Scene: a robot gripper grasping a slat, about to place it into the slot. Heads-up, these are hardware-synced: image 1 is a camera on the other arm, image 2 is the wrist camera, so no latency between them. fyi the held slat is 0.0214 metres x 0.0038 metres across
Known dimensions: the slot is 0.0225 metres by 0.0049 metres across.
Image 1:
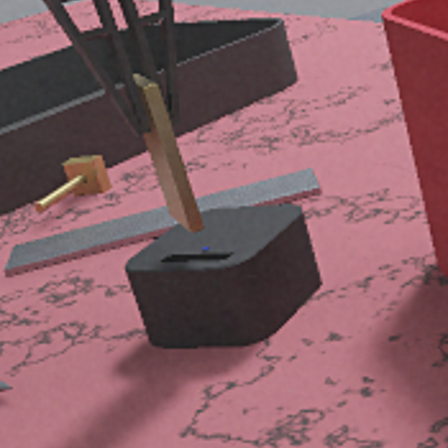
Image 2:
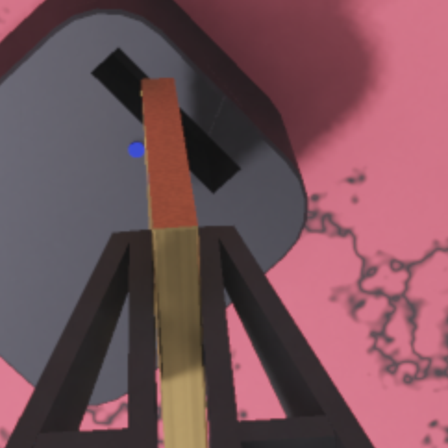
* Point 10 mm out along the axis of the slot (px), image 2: (169, 150)
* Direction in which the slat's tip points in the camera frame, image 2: [-0.07, -0.21, 0.97]
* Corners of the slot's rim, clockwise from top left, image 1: (158, 262), (167, 255), (234, 252), (225, 260)
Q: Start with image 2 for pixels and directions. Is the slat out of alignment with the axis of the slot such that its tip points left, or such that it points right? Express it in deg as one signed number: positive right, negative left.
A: -1
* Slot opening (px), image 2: (166, 121)
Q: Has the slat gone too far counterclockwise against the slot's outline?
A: No
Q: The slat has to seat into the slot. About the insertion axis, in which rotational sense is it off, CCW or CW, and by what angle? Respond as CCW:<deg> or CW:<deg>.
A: CW:41
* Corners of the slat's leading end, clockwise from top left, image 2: (141, 78), (173, 76), (182, 247), (150, 249)
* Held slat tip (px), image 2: (161, 164)
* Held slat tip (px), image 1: (187, 222)
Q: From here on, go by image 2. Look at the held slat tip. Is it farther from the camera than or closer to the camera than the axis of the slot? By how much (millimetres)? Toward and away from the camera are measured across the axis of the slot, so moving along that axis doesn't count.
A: 1.6 mm farther
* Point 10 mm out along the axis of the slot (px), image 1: (186, 225)
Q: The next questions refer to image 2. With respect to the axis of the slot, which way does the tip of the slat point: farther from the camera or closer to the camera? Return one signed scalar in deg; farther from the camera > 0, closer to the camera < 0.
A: 0
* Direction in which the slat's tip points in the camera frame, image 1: [0.21, 0.90, 0.38]
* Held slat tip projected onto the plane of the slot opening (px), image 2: (160, 134)
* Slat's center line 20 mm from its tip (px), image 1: (165, 156)
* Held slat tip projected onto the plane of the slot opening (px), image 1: (197, 255)
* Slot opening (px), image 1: (196, 257)
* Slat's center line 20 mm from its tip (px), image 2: (169, 236)
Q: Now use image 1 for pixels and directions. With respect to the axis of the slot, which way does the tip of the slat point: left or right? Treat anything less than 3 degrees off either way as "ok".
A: ok
